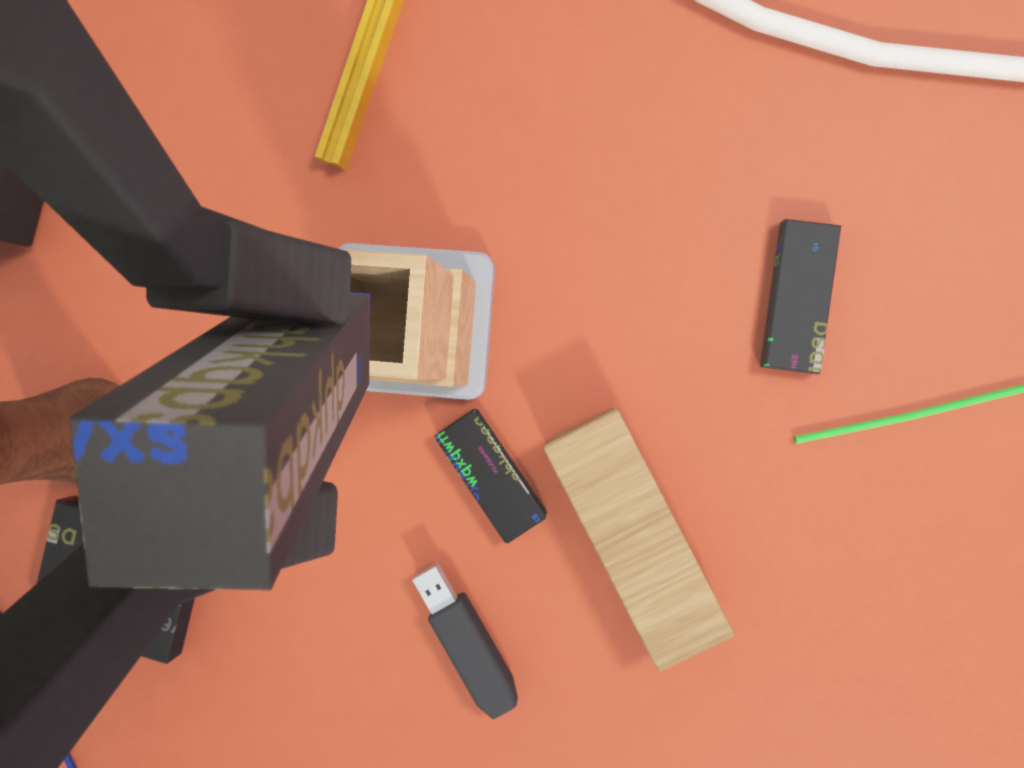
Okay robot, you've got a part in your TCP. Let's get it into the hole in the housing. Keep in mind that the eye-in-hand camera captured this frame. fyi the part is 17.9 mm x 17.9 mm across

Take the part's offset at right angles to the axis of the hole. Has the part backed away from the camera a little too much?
Yes
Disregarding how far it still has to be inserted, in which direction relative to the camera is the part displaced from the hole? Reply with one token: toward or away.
away
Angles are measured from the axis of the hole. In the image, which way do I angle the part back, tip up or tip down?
Tip down
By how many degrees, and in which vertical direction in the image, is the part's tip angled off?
14° up
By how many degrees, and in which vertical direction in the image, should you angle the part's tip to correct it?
14° down
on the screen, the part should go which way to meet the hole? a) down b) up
b
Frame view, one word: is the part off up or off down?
down
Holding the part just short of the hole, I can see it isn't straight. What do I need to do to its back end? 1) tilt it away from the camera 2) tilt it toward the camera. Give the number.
1
